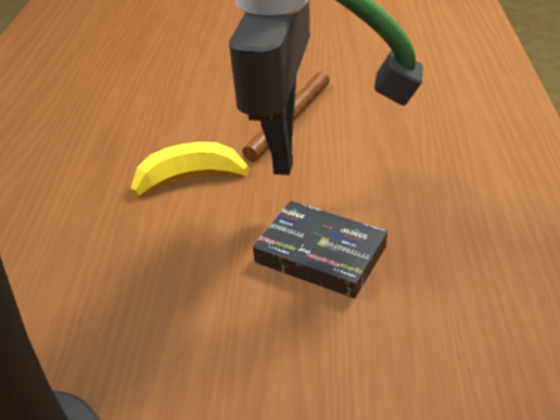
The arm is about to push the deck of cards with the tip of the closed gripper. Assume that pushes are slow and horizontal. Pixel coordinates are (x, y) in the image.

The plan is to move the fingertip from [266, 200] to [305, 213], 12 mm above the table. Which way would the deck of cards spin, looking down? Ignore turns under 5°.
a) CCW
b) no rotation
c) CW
c
